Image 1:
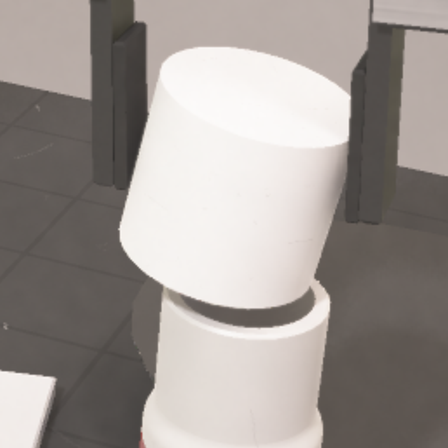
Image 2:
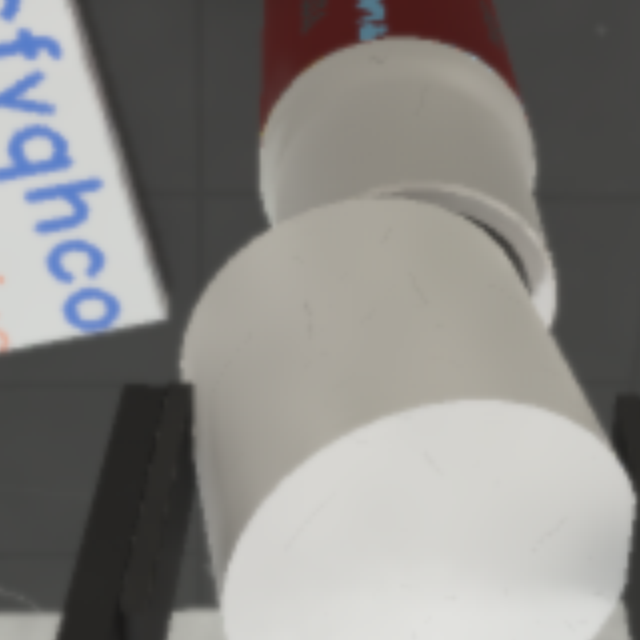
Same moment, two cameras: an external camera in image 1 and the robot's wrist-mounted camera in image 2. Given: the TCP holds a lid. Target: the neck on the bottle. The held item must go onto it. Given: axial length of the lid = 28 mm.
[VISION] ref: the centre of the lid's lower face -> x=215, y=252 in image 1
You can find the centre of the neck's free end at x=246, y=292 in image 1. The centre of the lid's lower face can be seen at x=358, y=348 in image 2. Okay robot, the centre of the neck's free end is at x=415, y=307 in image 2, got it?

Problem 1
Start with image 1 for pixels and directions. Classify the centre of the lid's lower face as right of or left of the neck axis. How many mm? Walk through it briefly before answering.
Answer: Leading end at x=215, y=252, neck at x=246, y=292
Gap along the axis ≈ 5.9 mm
Pushed straight on, it lands at x=212, y=285
Its miss has a component of 34.8 px left
Scale that way ≈ 6.3 px/mm
Offset = 34.8 / 6.3 = 5.5 mm
Answer: left, 5.5 mm

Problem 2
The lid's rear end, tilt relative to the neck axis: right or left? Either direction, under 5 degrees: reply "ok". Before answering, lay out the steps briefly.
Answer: Leading end at x=215, y=252
20 mm back along its center line: x=248, y=142
If it were straight, that would be at x=227, y=137
The difference has a component of 21.1 px right
At about 6.55 px/mm, that's 21.1 / 6.55 = 3.2 mm
Its rear end leans asin(3.2 / 20) = 9° that way, so its leading end points left
Answer: right

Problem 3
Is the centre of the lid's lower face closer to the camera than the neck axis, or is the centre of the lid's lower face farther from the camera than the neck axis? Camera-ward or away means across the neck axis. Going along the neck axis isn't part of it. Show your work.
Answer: Image 1: leading end at x=215, y=252, neck at x=246, y=292
Image 2: leading end at x=358, y=348, neck at x=415, y=307
Let g be the gap along the axis, d the offset away from image 1's camera, and s the offset to the right in image 1
s ≈ -5.5 mm
In image 1 it looks 5.7 mm out along the axis: 0.87 g + 0.49 d + 0.01 s = 5.7
In image 2 it looks 2.9 mm out along the axis: 0.58 g - 0.81 d - 0.07 s = 2.9
Solving: g = 6.0 mm, d = 1.2 mm
Answer: farther

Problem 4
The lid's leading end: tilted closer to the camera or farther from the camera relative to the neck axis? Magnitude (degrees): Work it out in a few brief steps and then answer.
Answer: Leading end at x=215, y=252
20 mm back along its center line: x=248, y=142
If it were straight, that would be at x=227, y=137
The difference has a component of 1.5 px closer to the camera
At about 2.72 px/mm, that's 1.5 / 2.72 = 0.6 mm
Its rear end leans asin(0.6 / 20) = 2° that way, so its leading end points farther from the camera
Answer: farther, 2 degrees
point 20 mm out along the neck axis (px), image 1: x=259, y=179
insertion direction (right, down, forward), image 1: [-0.06, 0.90, 0.44]
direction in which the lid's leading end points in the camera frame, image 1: [-0.22, 0.86, 0.47]
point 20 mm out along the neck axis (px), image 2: x=434, y=451
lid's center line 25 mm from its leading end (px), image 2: x=426, y=544
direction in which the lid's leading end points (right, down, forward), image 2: [-0.26, -0.42, 0.87]
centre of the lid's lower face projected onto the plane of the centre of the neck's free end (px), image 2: x=355, y=310

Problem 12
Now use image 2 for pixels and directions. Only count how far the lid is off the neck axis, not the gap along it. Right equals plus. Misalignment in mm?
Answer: -5.6 mm

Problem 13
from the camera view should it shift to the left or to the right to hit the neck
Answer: to the right
